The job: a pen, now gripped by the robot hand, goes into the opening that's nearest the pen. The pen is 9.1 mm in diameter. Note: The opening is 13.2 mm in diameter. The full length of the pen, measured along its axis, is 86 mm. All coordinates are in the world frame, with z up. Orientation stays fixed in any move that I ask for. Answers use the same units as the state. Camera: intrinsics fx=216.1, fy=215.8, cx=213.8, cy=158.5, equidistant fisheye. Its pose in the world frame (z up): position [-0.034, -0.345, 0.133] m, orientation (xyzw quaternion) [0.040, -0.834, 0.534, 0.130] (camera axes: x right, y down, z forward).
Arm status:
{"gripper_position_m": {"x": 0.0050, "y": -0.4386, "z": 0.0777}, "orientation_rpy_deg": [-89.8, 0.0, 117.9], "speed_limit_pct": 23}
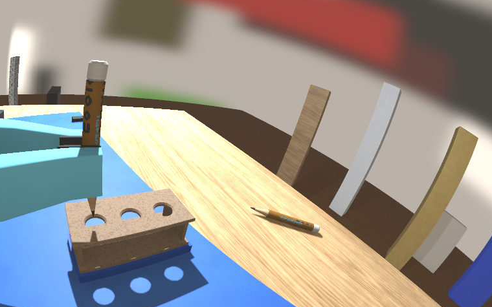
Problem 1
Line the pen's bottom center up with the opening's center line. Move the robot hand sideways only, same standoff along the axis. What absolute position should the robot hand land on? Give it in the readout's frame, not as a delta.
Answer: {"x": 0.0042, "y": -0.4389, "z": 0.0777}
